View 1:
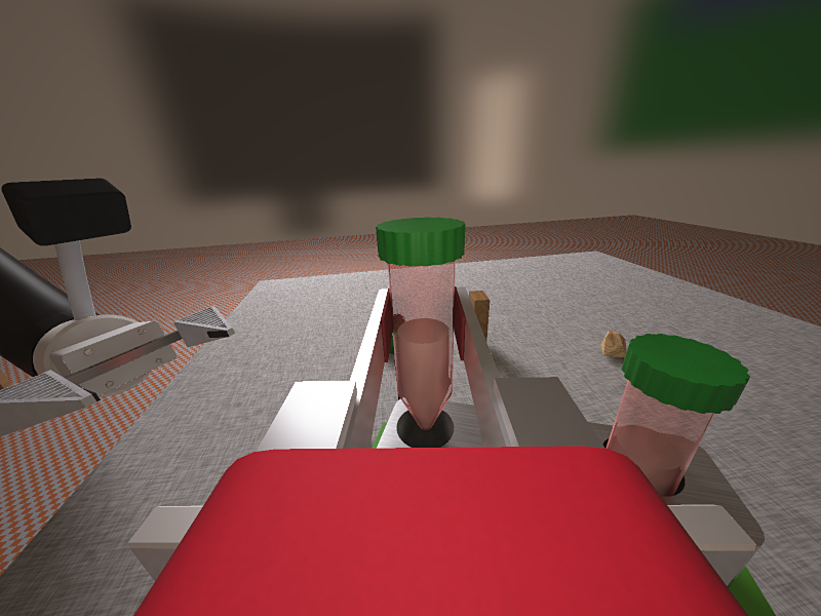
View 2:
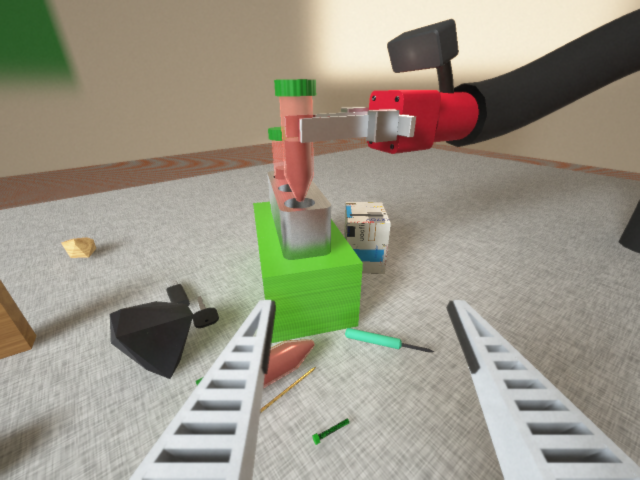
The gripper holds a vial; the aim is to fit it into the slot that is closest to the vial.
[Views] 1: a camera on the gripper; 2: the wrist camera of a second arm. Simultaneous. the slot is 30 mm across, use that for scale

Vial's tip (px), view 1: (425, 425)
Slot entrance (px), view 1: (425, 426)
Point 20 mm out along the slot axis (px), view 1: (424, 396)
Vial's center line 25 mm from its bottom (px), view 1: (424, 386)
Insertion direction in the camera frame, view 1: [0.04, 0.91, 0.42]
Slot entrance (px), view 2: (299, 202)
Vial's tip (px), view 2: (300, 200)
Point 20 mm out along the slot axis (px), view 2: (298, 182)
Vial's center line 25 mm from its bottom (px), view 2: (299, 174)
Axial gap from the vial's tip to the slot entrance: 1.9 mm
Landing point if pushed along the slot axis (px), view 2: (300, 202)
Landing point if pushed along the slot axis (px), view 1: (425, 427)

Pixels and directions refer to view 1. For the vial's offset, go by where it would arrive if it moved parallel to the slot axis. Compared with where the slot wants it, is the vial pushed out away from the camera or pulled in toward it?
Pulled in

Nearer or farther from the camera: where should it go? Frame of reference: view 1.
farther
